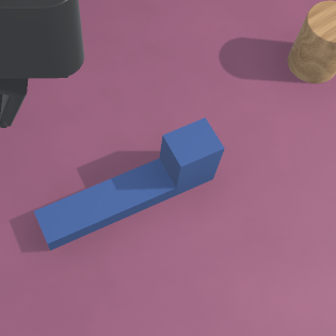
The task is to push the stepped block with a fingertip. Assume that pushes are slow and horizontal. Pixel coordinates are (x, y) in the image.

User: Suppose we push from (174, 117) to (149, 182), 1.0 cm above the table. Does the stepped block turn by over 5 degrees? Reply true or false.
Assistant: true
